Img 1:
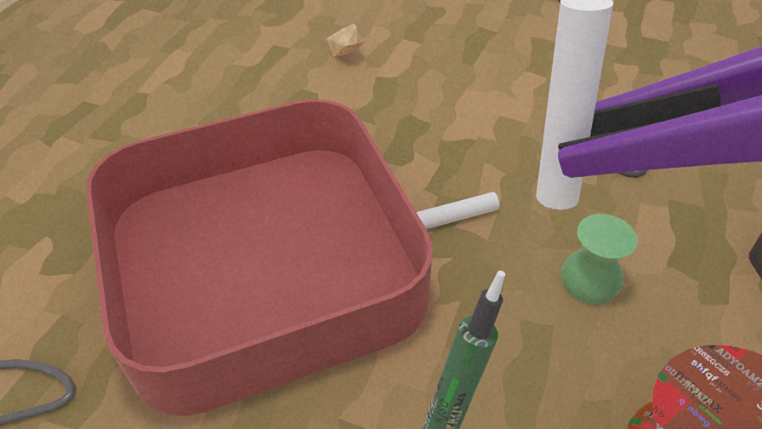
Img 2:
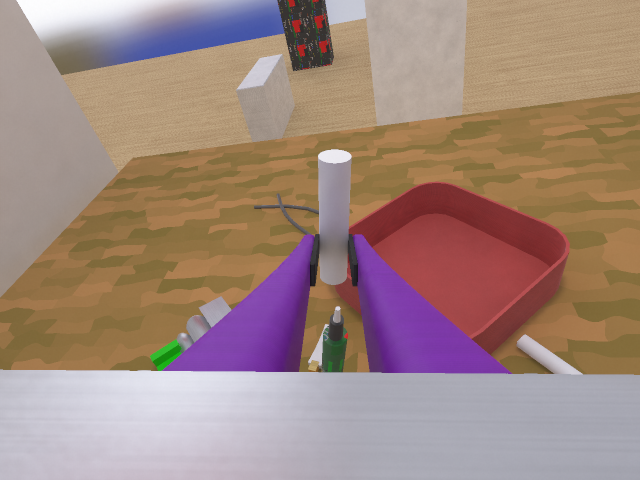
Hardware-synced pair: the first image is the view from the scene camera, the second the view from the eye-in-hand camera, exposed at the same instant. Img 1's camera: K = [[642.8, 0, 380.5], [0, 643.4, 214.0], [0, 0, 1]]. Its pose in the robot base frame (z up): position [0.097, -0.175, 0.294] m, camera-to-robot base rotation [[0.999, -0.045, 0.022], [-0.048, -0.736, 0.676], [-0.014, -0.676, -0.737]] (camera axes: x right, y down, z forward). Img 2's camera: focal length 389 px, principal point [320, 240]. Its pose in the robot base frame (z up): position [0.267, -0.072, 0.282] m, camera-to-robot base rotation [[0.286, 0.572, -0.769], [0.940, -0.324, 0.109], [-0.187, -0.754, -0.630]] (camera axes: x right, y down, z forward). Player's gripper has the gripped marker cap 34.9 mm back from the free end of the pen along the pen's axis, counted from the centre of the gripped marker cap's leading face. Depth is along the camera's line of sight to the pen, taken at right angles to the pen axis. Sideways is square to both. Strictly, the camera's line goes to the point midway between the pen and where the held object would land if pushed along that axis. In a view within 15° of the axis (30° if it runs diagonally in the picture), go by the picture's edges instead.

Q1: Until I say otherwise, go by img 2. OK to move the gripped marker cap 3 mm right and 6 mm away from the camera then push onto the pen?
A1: No. Swing the gripped marker cap's back end 3 degrees right and 12 degrees toward the camera, pivoting on its leading end. Then make that move, and push it straight on.
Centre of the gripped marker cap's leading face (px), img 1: [557, 198]
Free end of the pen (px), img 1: [501, 273]
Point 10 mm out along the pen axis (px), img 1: [510, 249]
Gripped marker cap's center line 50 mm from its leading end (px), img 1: [583, 20]
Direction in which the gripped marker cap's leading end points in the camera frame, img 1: [0.04, 0.80, 0.60]
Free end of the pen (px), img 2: [337, 308]
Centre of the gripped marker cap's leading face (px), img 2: [333, 276]
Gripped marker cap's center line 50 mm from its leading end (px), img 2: [334, 167]
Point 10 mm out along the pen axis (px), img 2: [338, 297]
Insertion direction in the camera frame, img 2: [-0.02, 0.67, 0.74]
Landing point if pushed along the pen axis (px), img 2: [330, 318]
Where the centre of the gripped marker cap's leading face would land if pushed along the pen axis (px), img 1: [519, 287]
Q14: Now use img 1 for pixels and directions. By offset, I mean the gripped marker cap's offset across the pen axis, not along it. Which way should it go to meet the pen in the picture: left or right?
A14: Left
